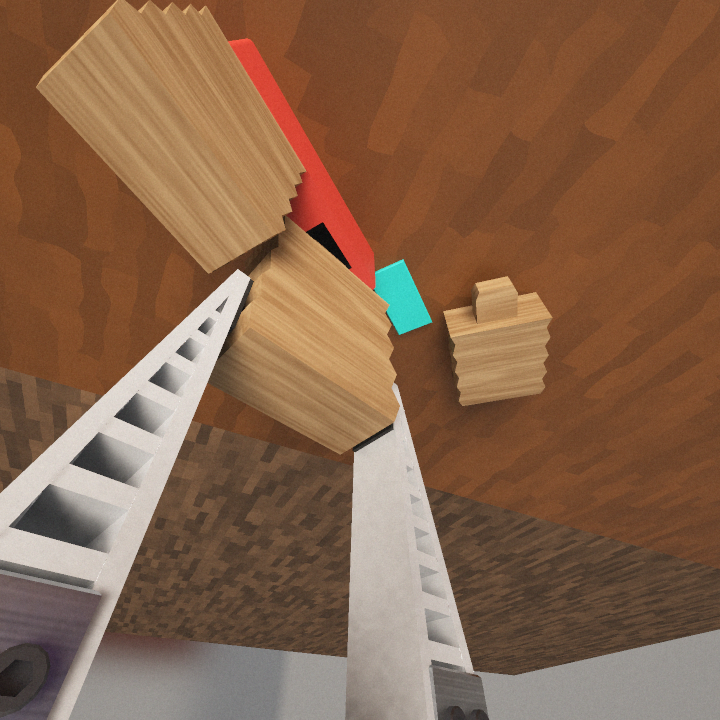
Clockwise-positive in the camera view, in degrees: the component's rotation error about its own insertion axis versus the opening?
-16°
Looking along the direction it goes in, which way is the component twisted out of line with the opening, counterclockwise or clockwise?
It's twisted 16° counterclockwise out of line.
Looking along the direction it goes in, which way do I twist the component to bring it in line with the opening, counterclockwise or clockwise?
Twist it 16° clockwise.
